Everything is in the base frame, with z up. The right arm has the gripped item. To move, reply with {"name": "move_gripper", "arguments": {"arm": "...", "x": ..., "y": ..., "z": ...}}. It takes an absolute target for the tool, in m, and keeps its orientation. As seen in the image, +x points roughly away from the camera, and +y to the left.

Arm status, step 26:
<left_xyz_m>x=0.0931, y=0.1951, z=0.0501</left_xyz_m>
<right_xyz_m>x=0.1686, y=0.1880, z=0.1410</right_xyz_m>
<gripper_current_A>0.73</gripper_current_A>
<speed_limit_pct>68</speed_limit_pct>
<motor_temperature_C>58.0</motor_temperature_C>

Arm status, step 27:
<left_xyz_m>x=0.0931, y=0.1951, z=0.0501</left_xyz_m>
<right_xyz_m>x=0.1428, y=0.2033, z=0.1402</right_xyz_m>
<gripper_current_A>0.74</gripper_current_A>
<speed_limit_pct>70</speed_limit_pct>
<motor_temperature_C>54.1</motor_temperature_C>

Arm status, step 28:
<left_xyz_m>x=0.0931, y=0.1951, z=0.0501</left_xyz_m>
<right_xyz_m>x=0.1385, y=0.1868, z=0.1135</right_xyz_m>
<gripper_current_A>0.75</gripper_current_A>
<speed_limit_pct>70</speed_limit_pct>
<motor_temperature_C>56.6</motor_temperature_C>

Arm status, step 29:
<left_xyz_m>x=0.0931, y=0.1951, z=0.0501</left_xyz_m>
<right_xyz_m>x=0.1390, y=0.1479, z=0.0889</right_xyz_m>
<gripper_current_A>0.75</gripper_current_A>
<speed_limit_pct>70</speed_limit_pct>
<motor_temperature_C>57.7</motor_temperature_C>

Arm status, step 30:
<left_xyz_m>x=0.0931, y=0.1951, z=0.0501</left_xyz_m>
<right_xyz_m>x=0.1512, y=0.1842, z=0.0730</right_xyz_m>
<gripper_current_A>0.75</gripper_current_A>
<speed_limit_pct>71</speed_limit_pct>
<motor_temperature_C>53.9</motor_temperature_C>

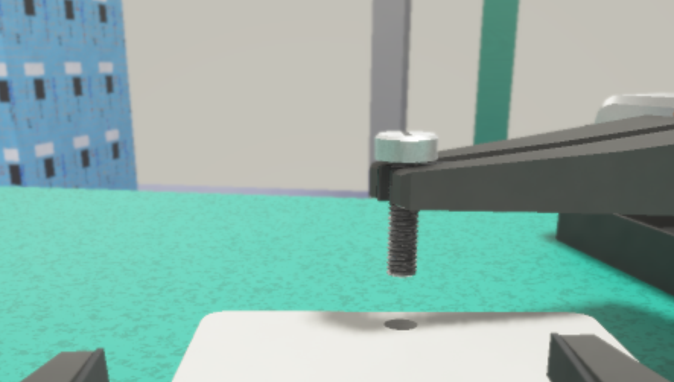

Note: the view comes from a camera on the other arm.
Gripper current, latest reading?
0.75 A
